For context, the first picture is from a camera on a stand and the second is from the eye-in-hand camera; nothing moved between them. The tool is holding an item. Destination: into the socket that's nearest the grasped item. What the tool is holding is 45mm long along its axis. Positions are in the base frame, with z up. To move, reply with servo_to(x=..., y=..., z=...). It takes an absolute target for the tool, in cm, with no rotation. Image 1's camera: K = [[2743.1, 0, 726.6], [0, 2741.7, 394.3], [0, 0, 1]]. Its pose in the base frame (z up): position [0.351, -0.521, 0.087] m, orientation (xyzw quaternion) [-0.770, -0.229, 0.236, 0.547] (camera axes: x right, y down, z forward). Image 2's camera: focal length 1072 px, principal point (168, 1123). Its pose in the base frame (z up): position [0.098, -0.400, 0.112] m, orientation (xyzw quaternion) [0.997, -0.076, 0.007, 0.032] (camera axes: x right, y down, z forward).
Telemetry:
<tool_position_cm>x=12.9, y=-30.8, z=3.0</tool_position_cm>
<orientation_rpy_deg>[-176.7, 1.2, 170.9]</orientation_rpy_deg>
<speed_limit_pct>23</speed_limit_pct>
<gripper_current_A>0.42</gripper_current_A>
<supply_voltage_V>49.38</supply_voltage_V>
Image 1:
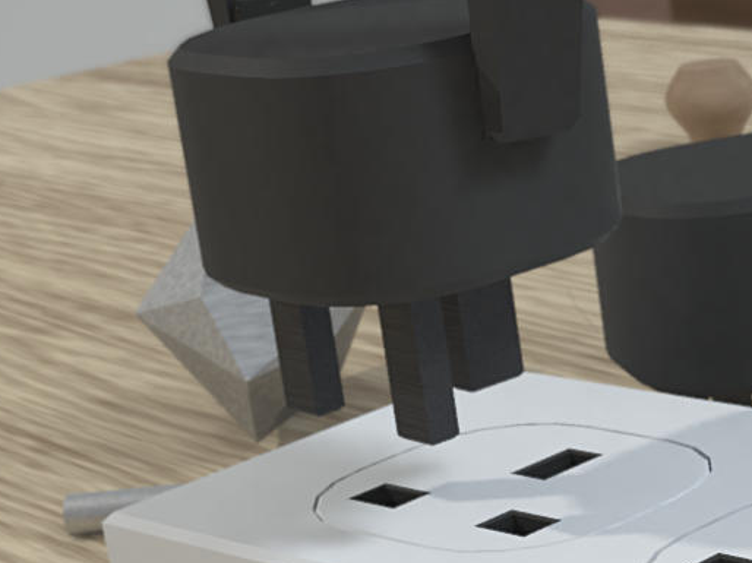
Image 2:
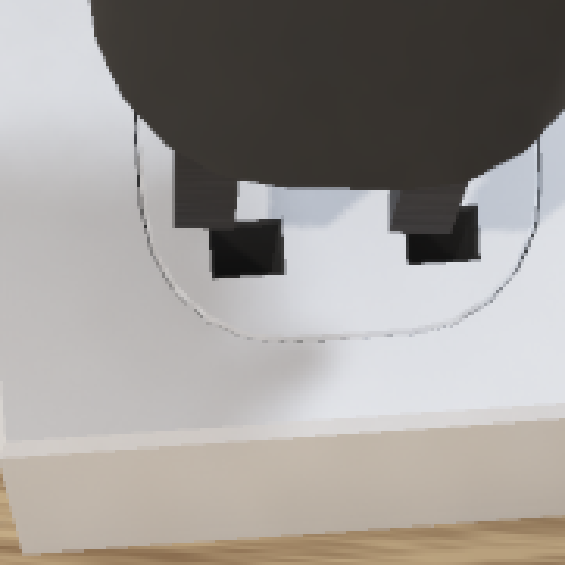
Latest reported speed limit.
23%
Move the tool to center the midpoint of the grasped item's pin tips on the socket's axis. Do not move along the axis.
servo_to(x=13.4, y=-30.3, z=3.0)
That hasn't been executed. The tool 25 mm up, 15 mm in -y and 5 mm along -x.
servo_to(x=12.4, y=-32.3, z=5.5)
